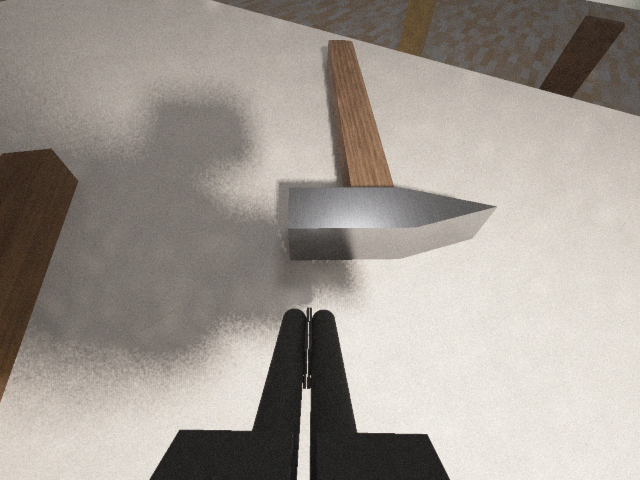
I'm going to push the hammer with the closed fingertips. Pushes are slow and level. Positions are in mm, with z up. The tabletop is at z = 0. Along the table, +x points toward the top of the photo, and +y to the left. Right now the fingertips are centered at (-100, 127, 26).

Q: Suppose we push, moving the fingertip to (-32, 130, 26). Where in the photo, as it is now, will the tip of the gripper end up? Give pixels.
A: (306, 206)

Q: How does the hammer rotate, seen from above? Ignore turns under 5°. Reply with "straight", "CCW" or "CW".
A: CW
